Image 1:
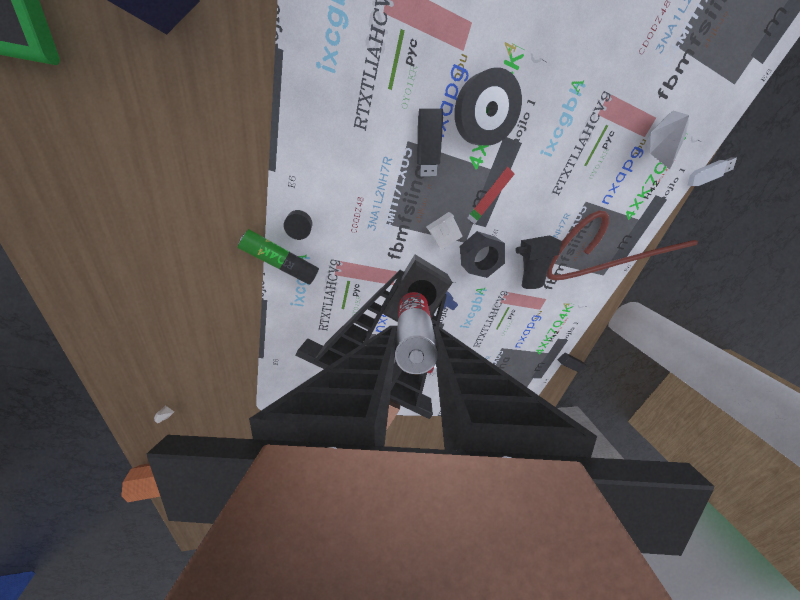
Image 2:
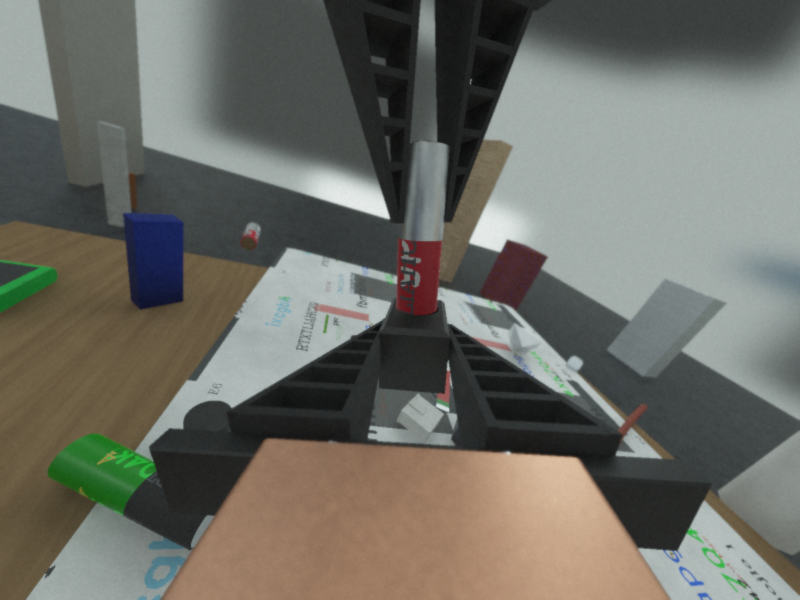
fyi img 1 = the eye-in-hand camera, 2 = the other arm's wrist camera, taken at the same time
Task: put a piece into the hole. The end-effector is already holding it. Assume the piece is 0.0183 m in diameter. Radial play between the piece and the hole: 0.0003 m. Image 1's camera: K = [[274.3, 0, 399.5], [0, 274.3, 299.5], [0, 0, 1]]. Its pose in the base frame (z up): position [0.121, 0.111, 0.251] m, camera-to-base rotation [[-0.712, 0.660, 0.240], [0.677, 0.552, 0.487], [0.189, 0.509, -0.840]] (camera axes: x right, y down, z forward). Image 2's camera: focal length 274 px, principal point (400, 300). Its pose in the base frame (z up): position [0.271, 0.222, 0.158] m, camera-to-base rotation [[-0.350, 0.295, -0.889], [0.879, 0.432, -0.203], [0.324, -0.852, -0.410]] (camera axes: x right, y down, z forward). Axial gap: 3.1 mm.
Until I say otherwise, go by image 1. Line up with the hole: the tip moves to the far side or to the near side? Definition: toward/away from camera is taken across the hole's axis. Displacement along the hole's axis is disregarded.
near side
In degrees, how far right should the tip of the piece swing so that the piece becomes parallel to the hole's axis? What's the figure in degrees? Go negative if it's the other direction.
1
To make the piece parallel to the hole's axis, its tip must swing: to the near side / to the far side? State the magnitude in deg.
0°
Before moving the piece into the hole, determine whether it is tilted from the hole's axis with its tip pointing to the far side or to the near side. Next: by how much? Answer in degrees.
0°
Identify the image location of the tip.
(413, 305)
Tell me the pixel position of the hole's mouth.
(421, 294)
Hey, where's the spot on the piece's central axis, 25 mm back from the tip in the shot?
(414, 320)
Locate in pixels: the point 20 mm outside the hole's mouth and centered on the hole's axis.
(423, 303)
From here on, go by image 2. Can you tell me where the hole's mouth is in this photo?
(419, 308)
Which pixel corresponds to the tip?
(416, 308)
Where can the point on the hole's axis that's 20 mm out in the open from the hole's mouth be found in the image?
(421, 267)
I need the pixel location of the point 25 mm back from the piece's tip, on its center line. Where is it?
(419, 252)
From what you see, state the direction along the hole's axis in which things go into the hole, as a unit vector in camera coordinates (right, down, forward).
[-0.02, 0.95, 0.32]
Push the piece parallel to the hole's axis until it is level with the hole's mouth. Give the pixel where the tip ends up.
(416, 314)
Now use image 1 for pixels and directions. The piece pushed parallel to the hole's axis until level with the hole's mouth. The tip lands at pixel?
(413, 304)
